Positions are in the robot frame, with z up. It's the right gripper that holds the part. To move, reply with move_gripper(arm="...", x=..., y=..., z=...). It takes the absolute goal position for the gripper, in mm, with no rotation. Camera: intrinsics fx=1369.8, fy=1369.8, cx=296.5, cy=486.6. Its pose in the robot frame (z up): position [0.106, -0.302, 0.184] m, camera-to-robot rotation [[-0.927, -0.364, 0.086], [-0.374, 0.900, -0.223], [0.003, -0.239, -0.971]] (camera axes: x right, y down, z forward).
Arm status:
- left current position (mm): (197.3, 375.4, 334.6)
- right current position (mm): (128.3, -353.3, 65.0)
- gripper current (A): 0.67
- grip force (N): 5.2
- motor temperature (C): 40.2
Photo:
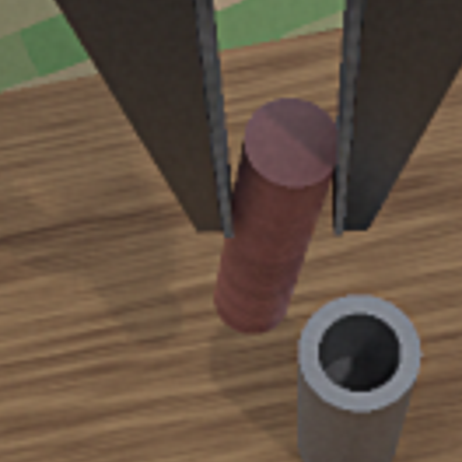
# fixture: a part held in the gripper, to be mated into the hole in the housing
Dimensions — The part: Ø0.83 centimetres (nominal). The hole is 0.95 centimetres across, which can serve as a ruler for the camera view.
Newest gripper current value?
0.67 A

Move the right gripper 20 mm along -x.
move_gripper(arm="right", x=108.3, y=-353.3, z=65.0)
